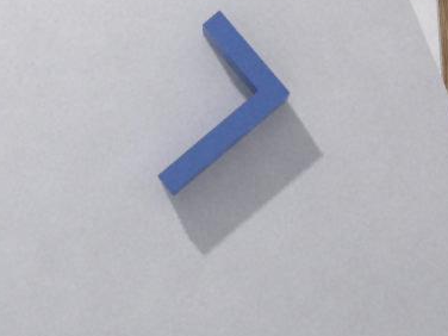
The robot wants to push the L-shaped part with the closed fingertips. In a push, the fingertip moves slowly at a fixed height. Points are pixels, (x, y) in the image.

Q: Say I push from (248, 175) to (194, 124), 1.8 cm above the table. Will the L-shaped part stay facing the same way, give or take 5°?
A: No
